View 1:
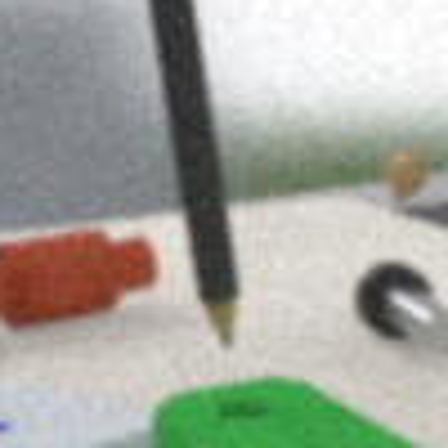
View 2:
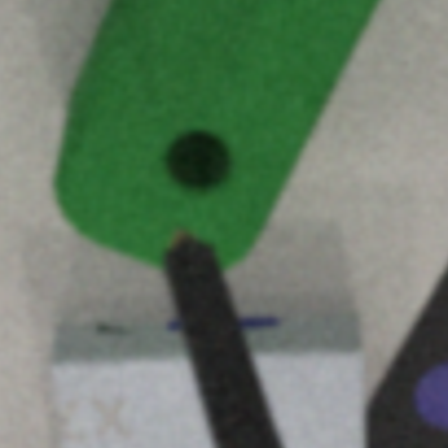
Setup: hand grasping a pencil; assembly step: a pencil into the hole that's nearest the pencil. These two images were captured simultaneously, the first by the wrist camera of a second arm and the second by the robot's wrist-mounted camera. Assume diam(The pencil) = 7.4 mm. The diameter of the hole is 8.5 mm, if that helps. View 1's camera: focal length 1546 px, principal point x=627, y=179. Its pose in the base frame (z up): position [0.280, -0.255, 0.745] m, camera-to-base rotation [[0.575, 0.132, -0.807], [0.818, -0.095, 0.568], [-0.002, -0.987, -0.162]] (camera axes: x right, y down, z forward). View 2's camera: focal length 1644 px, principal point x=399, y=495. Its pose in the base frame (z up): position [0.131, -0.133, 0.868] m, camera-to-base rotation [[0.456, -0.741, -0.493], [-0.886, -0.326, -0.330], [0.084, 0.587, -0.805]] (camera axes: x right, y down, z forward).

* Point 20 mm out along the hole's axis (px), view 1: x=238, y=289
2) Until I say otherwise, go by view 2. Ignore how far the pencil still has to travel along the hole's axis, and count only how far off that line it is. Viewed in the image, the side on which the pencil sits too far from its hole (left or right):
Left
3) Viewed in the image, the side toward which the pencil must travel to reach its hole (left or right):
Right
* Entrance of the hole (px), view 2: x=198, y=162
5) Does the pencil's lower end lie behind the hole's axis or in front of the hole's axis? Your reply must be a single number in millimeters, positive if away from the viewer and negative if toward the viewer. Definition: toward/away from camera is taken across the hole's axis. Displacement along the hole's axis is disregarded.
5.5
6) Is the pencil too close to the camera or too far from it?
Too far
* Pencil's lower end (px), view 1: x=228, y=349
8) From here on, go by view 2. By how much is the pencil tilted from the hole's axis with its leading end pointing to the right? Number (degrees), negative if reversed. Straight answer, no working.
-9.1
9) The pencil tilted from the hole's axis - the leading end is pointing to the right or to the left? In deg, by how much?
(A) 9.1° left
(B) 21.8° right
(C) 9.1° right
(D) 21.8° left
A
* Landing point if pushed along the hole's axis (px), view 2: x=181, y=199
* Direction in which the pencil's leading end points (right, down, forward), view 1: [0.07, 0.95, 0.30]
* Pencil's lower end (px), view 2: x=179, y=229
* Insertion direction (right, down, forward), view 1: [0.00, 0.99, 0.16]
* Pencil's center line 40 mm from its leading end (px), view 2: x=229, y=389
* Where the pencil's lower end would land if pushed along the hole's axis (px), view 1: x=230, y=400
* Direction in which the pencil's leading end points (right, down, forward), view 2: [-0.24, -0.57, 0.79]
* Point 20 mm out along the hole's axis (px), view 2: x=196, y=232
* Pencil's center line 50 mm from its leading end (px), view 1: x=180, y=53
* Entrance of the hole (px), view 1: x=243, y=409
